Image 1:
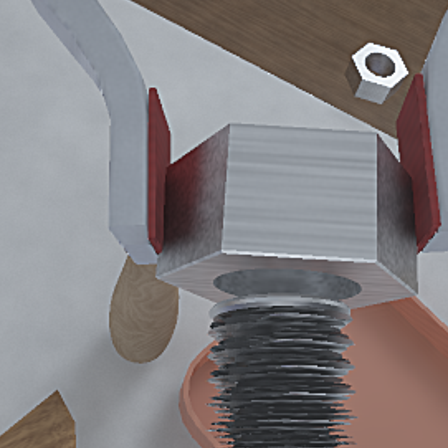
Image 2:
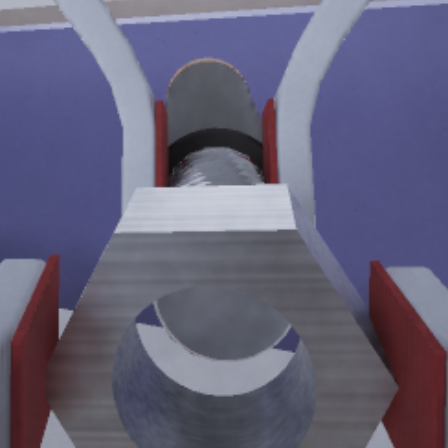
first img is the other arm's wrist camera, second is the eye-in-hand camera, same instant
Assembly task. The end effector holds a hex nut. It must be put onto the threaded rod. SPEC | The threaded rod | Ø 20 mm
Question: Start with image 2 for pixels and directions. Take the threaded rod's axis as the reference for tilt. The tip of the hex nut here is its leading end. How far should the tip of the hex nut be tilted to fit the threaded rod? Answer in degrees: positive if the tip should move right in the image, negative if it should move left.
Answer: -3°

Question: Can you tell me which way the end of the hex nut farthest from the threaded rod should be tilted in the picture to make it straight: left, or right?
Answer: Right

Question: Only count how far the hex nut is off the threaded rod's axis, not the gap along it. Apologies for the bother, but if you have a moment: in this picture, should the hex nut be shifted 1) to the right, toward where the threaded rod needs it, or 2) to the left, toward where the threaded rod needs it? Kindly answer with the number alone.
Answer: 1

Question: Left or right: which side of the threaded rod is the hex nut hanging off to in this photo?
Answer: left

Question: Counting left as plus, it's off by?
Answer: 1.3 mm

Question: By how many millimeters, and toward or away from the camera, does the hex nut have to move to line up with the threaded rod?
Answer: 1.4 mm toward the camera.

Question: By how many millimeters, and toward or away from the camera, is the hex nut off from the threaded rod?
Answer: 1.4 mm away from the camera.
